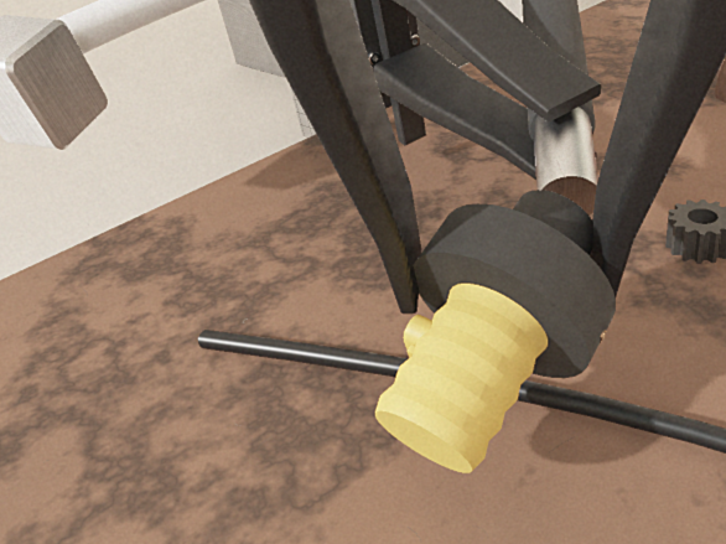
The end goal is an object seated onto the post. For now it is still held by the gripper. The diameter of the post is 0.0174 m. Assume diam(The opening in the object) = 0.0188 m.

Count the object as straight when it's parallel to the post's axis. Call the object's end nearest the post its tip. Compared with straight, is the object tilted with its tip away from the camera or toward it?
It's tilted with its tip toward the camera.
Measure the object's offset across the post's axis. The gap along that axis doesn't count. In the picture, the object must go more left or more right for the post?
More right
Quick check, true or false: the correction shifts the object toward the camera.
False
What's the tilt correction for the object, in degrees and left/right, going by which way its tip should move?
30° left
